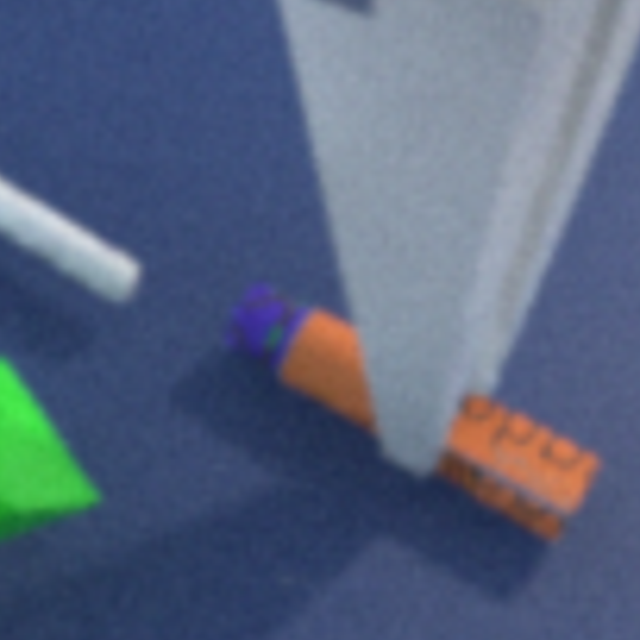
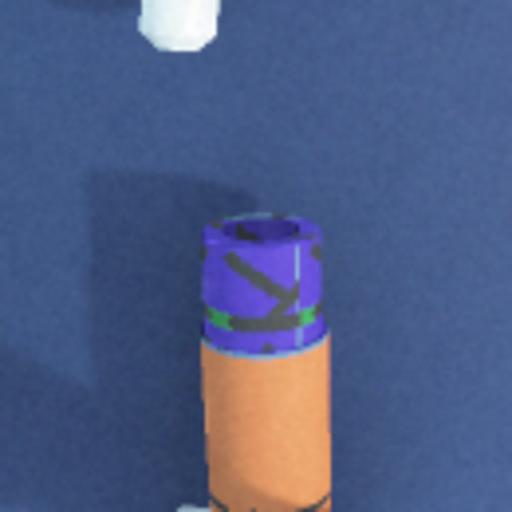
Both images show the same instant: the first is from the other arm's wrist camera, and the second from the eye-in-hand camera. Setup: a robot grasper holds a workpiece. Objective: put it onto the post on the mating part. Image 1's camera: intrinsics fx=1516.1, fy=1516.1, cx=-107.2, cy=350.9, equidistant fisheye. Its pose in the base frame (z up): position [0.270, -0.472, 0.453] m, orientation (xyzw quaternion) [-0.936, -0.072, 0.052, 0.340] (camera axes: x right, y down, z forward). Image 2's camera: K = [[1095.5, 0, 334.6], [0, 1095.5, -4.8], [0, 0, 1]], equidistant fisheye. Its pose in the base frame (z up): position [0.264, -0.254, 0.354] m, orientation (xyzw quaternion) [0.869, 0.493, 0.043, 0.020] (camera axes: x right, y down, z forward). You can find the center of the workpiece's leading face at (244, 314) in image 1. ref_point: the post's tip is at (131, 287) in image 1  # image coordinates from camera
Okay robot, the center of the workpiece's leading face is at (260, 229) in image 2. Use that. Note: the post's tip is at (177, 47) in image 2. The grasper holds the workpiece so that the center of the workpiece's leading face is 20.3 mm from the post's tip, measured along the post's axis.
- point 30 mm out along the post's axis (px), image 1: (256, 367)
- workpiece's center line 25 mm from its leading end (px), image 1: (355, 375)
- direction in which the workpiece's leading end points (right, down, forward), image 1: [-0.77, -0.47, 0.43]
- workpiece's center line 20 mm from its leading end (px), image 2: (266, 388)
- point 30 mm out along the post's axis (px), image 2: (167, 307)
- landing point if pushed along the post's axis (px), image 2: (270, 52)
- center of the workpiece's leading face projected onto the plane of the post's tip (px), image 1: (162, 263)
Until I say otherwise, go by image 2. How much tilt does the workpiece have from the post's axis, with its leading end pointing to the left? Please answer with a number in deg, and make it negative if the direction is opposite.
5
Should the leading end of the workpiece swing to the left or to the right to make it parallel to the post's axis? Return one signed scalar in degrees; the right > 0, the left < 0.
5
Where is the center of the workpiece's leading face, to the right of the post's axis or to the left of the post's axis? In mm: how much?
10 mm right
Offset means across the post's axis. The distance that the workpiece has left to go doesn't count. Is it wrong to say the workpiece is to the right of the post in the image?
No
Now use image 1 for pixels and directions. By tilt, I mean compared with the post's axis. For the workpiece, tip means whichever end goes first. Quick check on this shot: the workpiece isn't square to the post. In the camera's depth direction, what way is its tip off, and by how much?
Toward the camera, 3°
